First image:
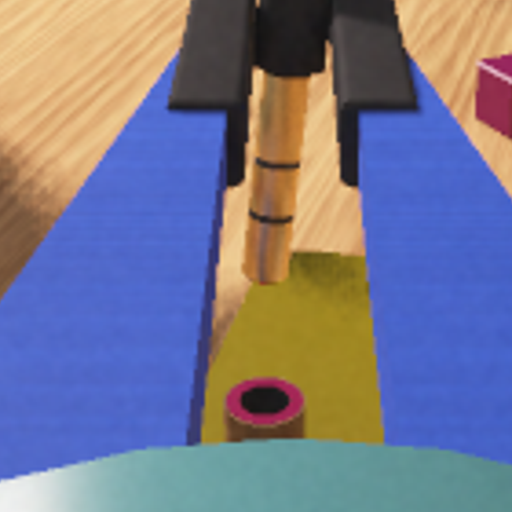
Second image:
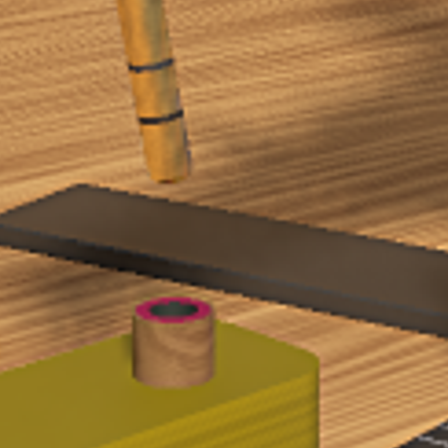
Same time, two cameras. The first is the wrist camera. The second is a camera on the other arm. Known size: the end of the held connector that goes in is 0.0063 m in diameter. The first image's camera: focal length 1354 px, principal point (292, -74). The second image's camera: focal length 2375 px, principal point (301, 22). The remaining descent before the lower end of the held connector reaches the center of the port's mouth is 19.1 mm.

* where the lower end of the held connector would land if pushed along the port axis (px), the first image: (264, 400)
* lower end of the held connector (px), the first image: (264, 278)
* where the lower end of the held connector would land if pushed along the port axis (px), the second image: (173, 310)
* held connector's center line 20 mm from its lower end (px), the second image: (146, 40)
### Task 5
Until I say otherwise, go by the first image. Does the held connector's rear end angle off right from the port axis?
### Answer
yes
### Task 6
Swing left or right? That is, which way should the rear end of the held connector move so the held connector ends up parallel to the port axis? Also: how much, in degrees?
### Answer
left, 6.4 deg
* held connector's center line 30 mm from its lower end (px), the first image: (287, 65)
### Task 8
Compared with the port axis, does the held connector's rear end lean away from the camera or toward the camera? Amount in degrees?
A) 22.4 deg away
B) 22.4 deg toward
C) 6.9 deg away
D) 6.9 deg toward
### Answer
C
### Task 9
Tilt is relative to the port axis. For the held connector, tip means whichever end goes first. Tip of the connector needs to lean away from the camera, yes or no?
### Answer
Yes
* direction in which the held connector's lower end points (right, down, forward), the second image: [0.16, 0.96, 0.25]
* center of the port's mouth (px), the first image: (264, 400)
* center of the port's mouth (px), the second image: (173, 310)
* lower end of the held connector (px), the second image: (171, 178)
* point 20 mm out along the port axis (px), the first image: (263, 272)
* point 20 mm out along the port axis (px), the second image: (171, 172)
